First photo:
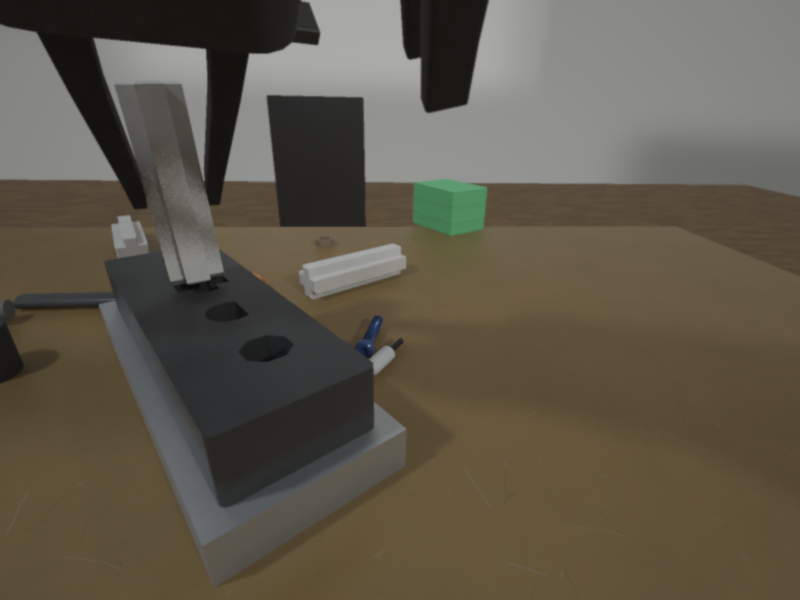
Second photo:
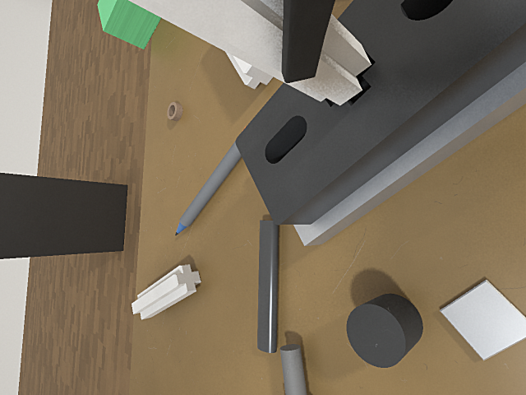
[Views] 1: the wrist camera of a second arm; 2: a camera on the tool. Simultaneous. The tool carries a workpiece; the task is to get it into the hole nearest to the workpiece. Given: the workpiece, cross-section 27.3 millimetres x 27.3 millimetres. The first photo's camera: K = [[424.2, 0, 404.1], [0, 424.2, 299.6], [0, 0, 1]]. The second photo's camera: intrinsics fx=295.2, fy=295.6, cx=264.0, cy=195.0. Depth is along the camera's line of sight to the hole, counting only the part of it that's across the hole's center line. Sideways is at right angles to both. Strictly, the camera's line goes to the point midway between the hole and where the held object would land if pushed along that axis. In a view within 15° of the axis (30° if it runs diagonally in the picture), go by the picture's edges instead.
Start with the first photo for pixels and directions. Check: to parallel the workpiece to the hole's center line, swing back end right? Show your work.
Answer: Tip at (197, 275)
50 mm back along its center line: (174, 185)
If it were straight, that would be at (179, 185)
The difference has a component of 4.8 px left
At about 2.16 px/mm, that's 4.8 / 2.16 = 2.2 mm
Its back end leans asin(2.2 / 50) = 3° that way, so its tip points right
Answer: yes
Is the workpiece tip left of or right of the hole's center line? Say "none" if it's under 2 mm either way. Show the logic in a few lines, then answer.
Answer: Tip at (197, 275), hole at (201, 283)
Gap along the axis ≈ 5.6 mm
Pushed straight in, it lands at (199, 284)
Its miss has a component of 2.2 px left
Scale that way ≈ 1.93 px/mm
Offset = 2.2 / 1.93 = 1.1 mm
Answer: none
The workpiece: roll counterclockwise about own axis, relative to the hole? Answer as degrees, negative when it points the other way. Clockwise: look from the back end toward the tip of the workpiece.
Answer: -12
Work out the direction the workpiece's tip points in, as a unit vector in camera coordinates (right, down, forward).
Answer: [0.02, 0.90, 0.44]
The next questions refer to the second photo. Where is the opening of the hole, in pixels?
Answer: (345, 77)
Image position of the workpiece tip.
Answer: (341, 75)
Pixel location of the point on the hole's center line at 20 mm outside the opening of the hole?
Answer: (324, 61)
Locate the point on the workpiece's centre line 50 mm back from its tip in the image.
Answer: (274, 26)
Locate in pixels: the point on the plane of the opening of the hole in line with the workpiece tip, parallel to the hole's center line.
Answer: (346, 79)
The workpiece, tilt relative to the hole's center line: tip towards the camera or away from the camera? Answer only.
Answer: away
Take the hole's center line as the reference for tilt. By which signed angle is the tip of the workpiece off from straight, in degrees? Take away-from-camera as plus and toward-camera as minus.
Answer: +2°
